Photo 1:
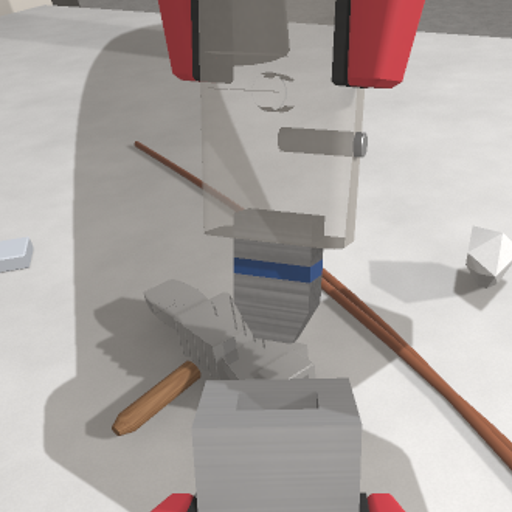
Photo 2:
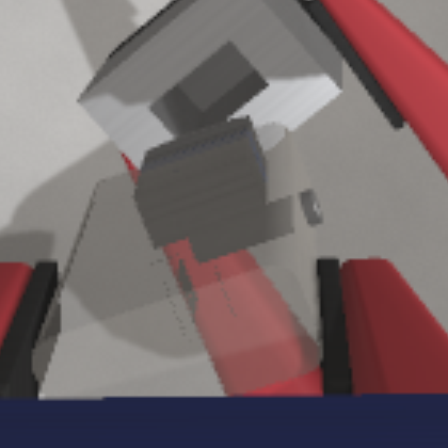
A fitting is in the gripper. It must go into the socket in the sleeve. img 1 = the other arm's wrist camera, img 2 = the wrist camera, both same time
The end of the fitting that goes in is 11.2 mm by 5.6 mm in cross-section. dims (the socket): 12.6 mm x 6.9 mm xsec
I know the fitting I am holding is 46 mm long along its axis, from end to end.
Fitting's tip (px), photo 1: [276, 338]
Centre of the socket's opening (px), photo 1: [277, 400]
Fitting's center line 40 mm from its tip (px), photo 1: [284, 30]
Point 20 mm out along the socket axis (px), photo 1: [275, 274]
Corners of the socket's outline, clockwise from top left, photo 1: [238, 392], [316, 391], [319, 408], [235, 410]
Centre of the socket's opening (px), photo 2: [208, 96]
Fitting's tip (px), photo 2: [209, 139]
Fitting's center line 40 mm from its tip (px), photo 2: [183, 315]
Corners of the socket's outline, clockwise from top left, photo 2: [147, 107], [229, 39], [269, 85], [187, 151]
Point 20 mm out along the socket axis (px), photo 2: [186, 155]
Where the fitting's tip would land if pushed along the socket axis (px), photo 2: [220, 108]
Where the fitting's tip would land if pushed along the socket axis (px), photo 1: [278, 405]

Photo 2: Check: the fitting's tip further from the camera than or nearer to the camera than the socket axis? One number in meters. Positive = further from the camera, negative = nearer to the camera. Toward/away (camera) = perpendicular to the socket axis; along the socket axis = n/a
0.001

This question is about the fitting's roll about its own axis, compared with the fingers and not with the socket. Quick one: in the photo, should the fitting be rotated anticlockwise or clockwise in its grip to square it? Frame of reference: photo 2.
It should be rotated clockwise in its grip.

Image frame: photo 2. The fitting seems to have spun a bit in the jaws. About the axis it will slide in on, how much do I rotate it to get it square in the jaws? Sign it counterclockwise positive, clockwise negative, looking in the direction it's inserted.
-19°

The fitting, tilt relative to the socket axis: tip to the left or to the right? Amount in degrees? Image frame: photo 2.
Left, 3°

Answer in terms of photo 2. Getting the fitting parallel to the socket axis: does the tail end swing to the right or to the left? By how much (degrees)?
Left, 3°

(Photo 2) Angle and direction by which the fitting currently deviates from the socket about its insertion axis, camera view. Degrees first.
21° clockwise

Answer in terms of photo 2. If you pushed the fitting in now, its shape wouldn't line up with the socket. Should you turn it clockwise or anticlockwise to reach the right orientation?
Turn it anticlockwise.
